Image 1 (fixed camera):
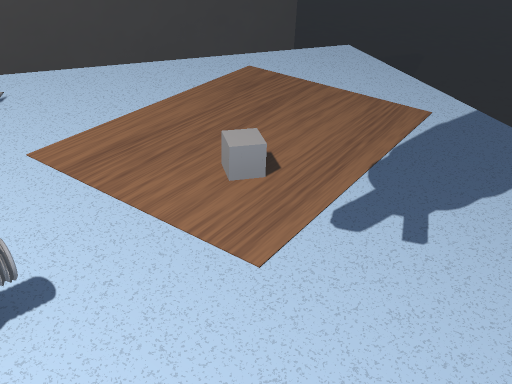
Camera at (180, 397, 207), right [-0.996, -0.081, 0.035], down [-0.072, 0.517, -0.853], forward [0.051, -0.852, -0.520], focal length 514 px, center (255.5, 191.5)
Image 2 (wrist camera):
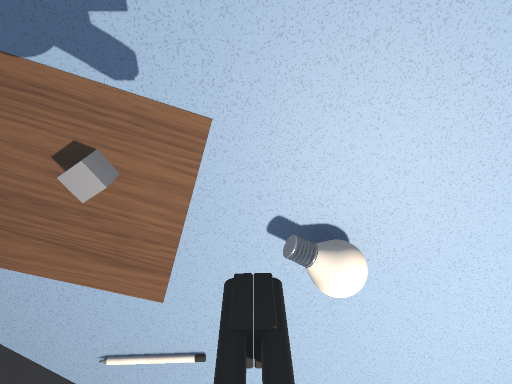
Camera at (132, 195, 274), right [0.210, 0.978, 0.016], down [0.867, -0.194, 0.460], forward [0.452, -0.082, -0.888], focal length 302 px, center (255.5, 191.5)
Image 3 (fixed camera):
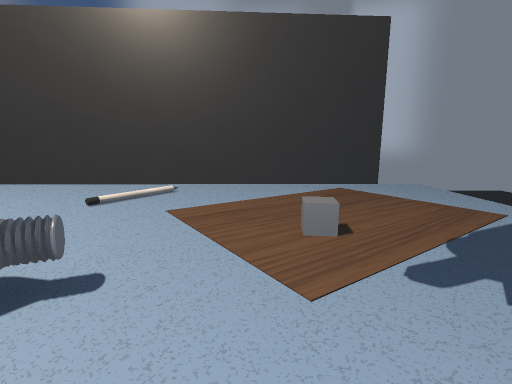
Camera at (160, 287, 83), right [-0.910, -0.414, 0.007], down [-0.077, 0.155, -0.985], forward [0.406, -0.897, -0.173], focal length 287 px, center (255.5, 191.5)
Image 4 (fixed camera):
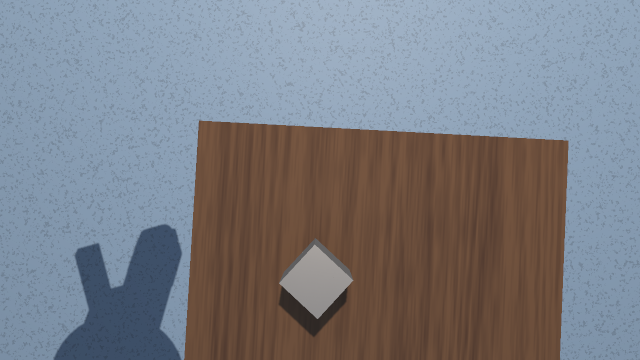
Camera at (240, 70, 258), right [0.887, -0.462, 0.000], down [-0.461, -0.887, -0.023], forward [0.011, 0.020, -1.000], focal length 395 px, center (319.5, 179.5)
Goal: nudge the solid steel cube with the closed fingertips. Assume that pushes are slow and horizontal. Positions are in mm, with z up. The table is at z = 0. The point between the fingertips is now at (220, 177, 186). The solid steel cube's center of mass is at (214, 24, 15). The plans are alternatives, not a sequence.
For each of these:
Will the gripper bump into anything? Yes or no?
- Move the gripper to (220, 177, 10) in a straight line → No
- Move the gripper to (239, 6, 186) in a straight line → No
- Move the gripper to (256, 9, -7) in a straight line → Yes
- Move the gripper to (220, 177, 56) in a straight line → No
